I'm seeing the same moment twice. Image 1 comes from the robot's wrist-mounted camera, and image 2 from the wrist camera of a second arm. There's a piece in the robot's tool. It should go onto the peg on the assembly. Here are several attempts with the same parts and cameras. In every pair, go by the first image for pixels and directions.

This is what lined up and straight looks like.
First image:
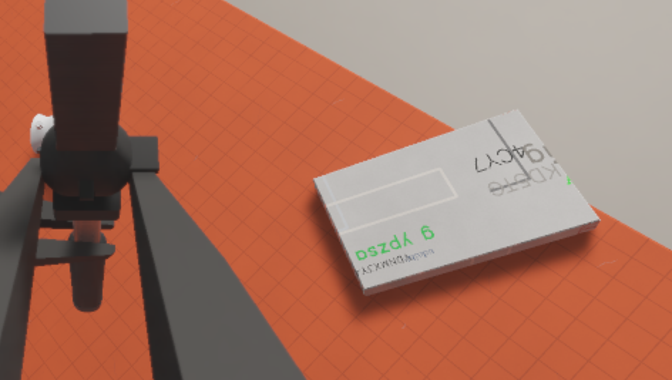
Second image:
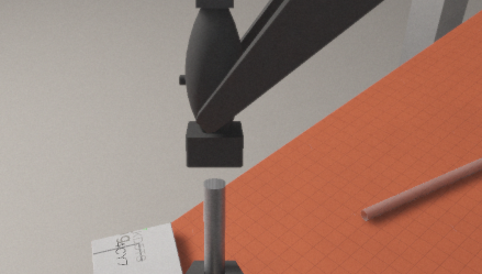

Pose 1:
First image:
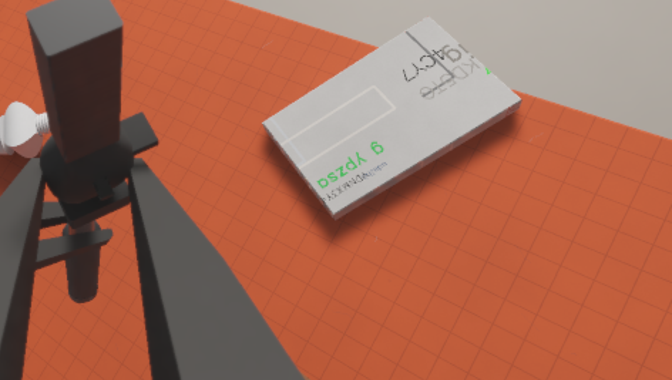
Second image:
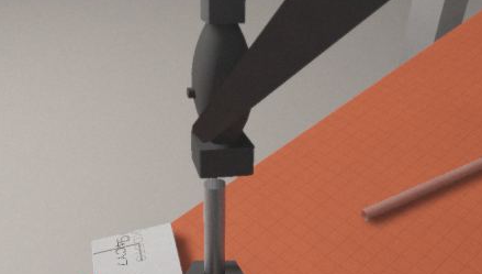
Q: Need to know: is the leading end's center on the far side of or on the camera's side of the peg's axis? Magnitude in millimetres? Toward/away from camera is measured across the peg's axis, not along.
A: 1.3 mm to the camera's side

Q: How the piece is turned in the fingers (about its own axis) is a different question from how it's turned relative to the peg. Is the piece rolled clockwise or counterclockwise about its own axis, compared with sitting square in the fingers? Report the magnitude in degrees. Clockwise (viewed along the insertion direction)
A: 24.7° counterclockwise

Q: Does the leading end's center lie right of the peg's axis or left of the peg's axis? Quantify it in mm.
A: 2.4 mm right

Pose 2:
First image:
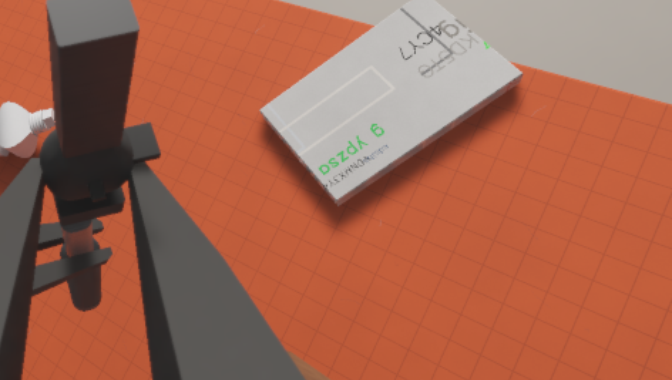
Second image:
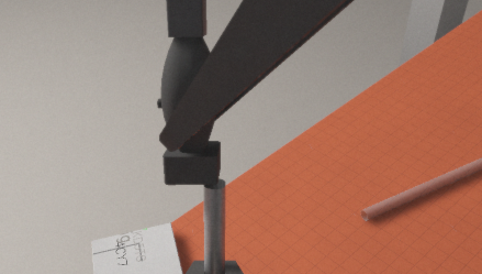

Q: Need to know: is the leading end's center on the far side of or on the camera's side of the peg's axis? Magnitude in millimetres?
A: 6.9 mm to the far side

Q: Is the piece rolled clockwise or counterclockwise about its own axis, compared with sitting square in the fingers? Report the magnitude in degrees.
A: 14.2° counterclockwise

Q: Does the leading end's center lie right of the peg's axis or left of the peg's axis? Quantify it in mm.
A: 3.3 mm right

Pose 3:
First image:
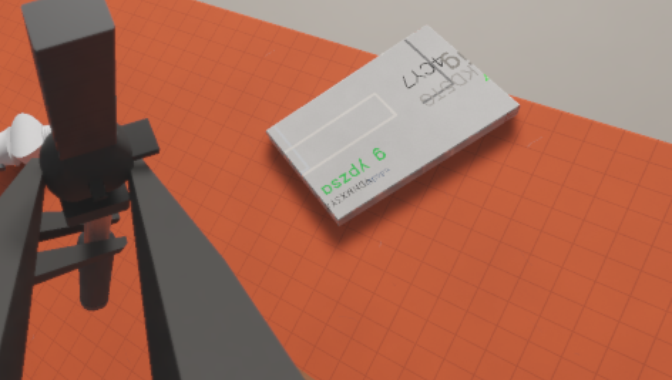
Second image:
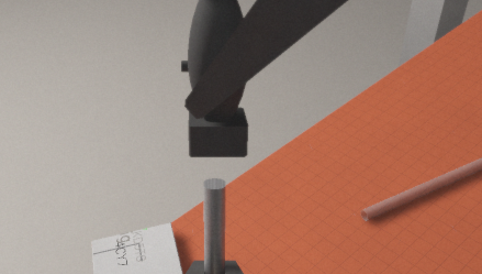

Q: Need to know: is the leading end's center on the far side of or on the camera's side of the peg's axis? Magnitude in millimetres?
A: 1.4 mm to the camera's side

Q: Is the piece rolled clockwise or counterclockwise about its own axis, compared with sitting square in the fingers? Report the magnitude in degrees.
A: 16.8° counterclockwise

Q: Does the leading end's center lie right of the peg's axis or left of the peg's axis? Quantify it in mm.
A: 2.0 mm left

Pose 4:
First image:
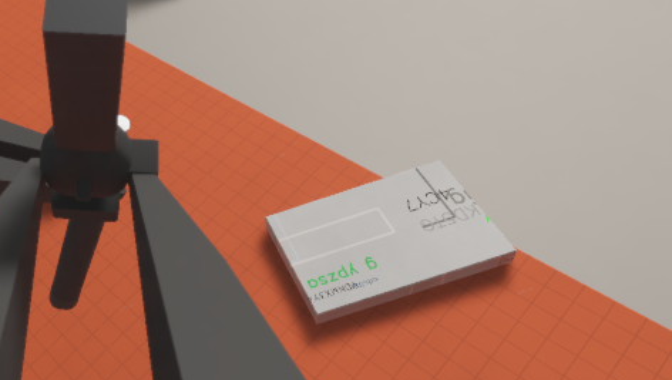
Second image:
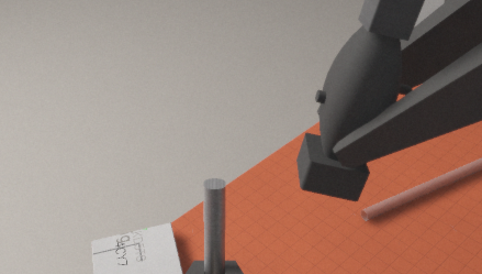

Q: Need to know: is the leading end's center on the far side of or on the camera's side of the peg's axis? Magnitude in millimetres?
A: 30.7 mm to the camera's side

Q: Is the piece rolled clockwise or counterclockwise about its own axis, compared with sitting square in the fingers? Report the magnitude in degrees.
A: 3.9° clockwise

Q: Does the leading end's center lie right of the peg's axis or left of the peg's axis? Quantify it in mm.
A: 2.3 mm left
